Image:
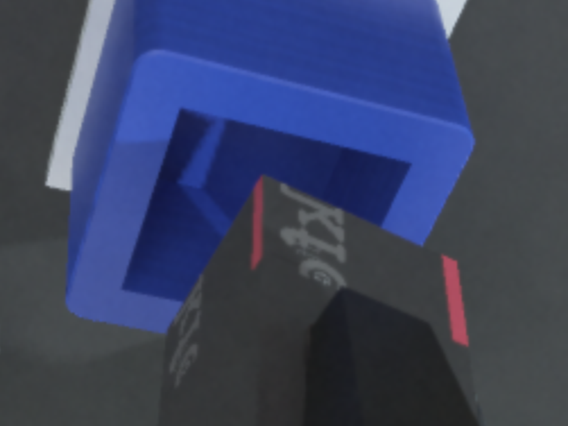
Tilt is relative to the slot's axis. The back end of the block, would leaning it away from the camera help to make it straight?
Yes
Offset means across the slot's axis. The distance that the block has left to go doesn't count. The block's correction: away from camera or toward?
Toward the camera.
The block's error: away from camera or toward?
Away from the camera.
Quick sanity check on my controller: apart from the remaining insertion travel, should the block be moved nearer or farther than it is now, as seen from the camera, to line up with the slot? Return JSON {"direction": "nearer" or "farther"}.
{"direction": "nearer"}
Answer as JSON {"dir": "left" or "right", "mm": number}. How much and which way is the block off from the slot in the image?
{"dir": "right", "mm": 5.1}
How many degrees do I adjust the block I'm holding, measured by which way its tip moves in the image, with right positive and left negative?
-4°
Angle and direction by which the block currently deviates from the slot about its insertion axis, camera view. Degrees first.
10° clockwise
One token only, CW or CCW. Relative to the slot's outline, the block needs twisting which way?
CCW
